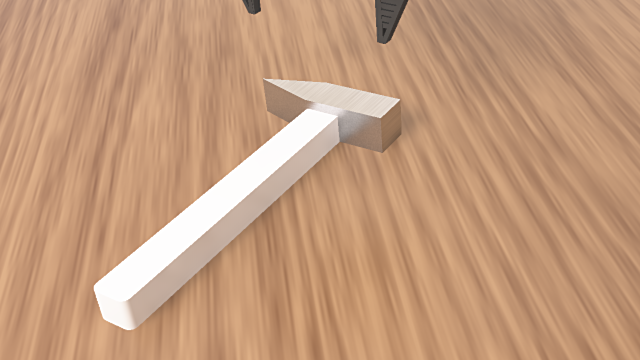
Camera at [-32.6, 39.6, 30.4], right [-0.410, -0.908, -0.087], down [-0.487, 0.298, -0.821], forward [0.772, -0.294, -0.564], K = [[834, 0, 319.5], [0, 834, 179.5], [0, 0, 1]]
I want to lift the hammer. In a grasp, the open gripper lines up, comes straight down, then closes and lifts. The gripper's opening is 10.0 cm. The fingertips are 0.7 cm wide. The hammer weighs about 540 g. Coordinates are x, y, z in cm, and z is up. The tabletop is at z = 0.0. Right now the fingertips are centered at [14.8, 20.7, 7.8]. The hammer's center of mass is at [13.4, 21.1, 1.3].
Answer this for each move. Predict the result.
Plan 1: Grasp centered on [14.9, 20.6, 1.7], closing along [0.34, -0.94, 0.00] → It's held firmly, and lifts cleanly.
